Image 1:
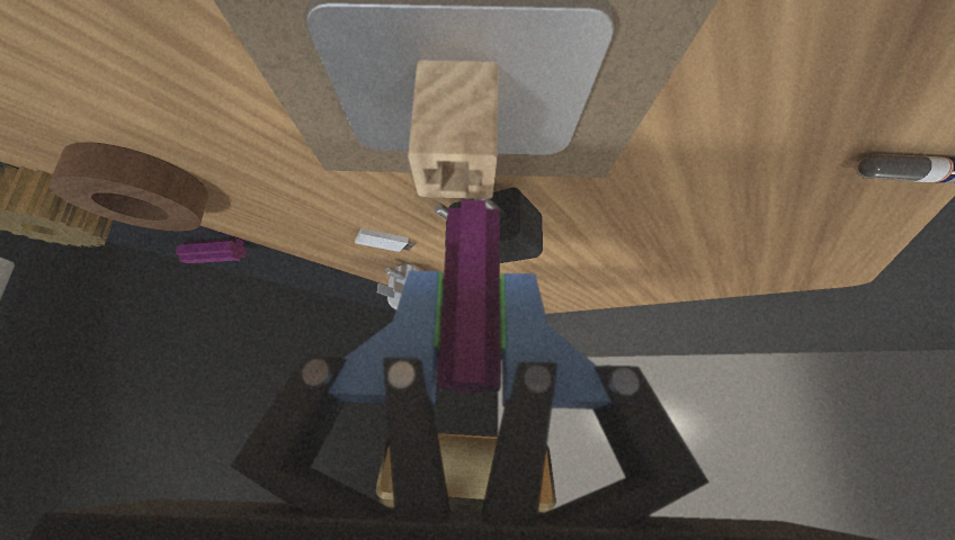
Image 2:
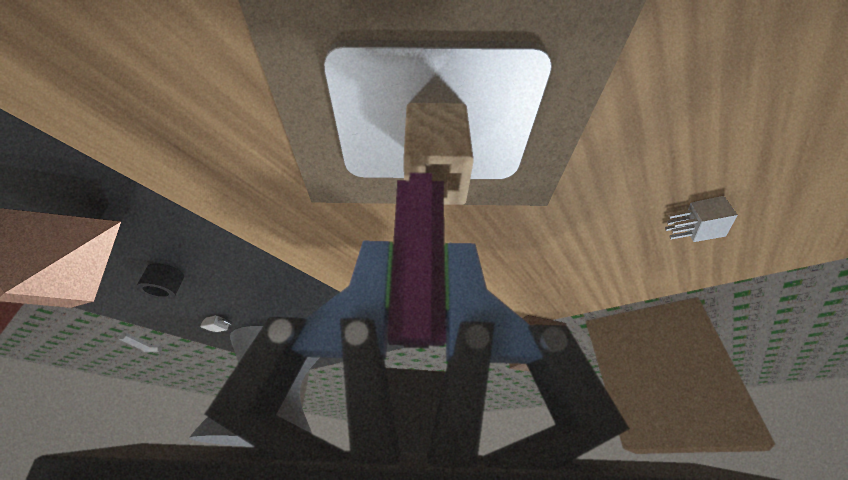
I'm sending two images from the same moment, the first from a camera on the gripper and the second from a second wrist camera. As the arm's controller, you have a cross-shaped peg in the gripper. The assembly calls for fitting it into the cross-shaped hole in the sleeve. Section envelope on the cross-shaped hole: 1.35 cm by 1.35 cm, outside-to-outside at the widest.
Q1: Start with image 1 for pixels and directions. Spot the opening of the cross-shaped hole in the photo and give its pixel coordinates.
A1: (453, 178)

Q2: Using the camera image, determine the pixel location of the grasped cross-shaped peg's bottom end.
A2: (473, 215)

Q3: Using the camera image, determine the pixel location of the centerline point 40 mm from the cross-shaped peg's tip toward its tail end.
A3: (469, 383)

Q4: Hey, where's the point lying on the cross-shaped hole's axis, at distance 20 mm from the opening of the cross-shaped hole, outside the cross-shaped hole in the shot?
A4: (449, 257)

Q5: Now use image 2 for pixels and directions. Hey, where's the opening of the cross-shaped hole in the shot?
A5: (436, 182)

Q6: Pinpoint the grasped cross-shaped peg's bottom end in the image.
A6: (420, 187)

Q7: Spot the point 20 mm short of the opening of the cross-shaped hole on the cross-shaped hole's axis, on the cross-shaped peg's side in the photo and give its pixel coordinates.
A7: (438, 236)

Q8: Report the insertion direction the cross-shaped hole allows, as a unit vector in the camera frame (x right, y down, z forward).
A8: [0.02, -0.81, 0.59]

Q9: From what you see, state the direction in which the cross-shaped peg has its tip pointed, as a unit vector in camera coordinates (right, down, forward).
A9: [0.03, -0.89, 0.45]

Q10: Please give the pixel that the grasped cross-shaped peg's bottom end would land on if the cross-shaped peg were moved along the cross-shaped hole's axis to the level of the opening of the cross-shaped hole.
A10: (420, 168)

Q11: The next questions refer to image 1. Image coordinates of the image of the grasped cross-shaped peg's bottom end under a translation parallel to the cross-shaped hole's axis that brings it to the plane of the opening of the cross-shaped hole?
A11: (474, 189)

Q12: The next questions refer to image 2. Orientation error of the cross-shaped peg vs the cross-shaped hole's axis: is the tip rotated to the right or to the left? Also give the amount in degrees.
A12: Right, 1°

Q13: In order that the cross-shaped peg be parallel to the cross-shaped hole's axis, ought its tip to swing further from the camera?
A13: Yes

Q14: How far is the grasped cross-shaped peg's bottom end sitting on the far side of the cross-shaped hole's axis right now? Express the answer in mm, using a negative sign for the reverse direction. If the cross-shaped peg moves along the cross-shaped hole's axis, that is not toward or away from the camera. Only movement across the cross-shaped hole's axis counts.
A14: -5.2

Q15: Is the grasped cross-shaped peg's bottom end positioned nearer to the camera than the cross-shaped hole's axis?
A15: Yes

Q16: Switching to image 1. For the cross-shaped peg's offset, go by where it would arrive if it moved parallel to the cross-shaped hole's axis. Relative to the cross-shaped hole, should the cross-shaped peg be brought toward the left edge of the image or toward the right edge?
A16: It should be brought toward the left edge.

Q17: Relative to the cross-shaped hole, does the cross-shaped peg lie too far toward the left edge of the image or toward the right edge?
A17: It lies too far toward the right edge.
